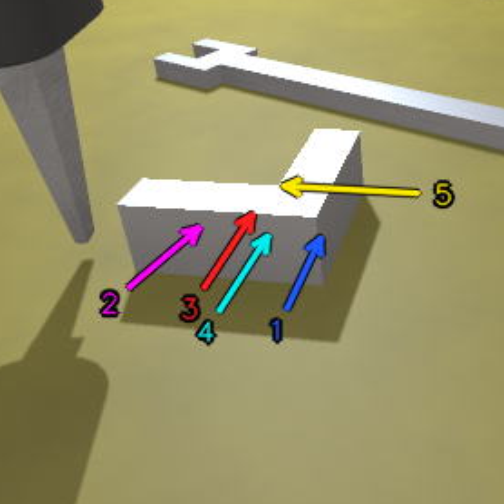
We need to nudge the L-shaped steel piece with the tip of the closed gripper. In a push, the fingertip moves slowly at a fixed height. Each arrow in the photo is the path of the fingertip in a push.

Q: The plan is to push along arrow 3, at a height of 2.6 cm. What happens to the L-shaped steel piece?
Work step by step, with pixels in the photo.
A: The push goes from (204, 287) to (252, 215).
In the photo, it goes mostly up.
The center of mass is at (271, 212). Projected to the push's height, it's at (268, 196).
The push's line passes through the center of mass.
Pushing up, through the center of mass, slides it with almost no turn.
Answer: It slides along with almost no turn.
